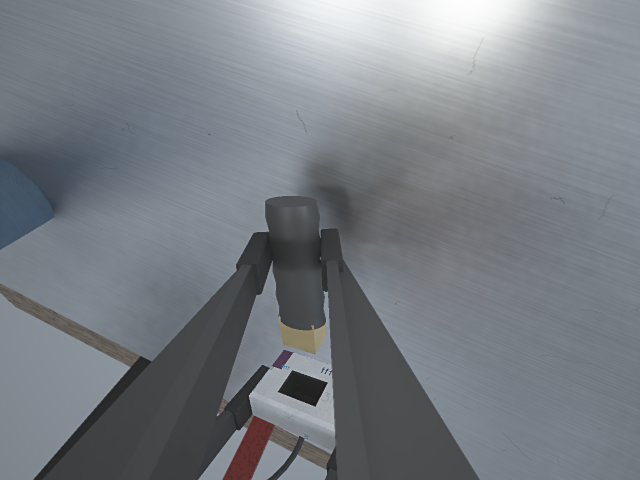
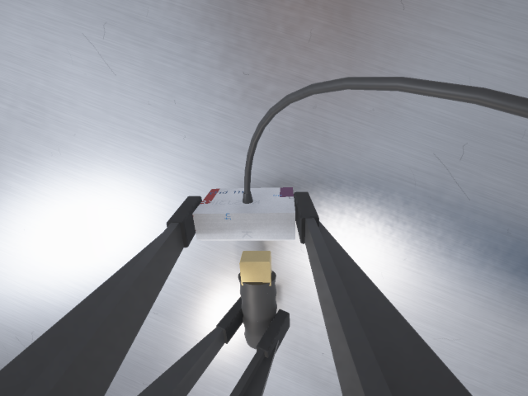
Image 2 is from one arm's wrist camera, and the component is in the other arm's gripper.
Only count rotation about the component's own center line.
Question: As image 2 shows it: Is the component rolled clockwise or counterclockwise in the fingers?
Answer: counterclockwise
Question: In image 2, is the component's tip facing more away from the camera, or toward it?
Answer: toward
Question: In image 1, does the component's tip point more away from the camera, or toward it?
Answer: away
